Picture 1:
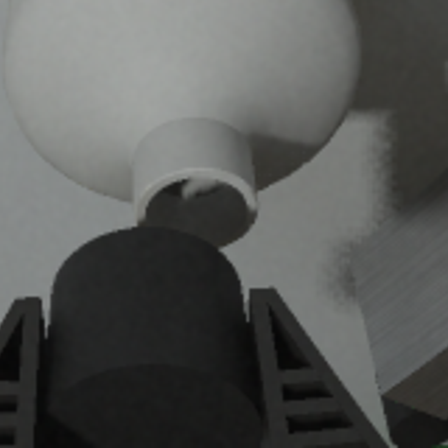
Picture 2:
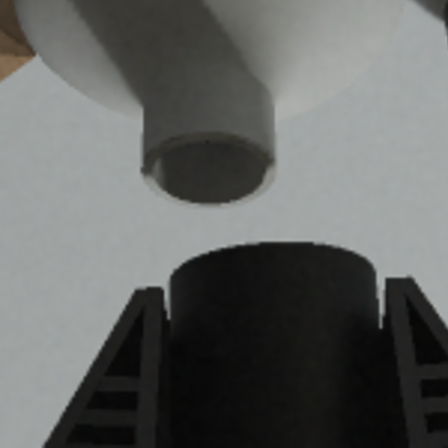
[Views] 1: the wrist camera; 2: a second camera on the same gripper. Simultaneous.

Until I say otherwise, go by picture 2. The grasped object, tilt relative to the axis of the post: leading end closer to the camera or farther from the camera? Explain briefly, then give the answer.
If it were straight, the grasped object would be seen about 59° from end-on
It's seen about 69° from end-on
Its rear end leans 69 - 59 = 10° farther from the camera, so its leading end points closer to the camera
Answer: closer
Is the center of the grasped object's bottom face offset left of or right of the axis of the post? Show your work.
Leading end at (272, 277), post at (209, 173)
Gap along the axis ≈ 13.4 mm
Pushed straight on, it lands at (267, 173)
Its miss has a component of 58.2 px right
Scale that way ≈ 9.53 px/mm
Offset = 58.2 / 9.53 = 6.1 mm
Answer: right
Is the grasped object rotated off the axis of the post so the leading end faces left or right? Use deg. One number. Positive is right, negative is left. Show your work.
Leading end at (272, 277)
10 mm back along its center line: (277, 370)
If it were straight, that would be at (276, 363)
The difference has a component of 1.3 px right
At about 10.71 px/mm, that's 1.3 / 10.71 = 0.1 mm
Its rear end leans asin(0.1 / 10) = 1° that way, so its leading end points left
Answer: -1
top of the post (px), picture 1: (196, 213)
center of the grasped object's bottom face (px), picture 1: (146, 299)
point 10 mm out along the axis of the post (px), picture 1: (202, 275)
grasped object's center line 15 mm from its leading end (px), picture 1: (149, 390)
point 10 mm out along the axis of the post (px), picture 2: (209, 251)
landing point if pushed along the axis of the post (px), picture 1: (143, 214)
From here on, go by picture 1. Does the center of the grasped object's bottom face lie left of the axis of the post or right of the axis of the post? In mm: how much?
6.1 mm left
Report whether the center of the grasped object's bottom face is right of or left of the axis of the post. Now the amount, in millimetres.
6.1 mm left
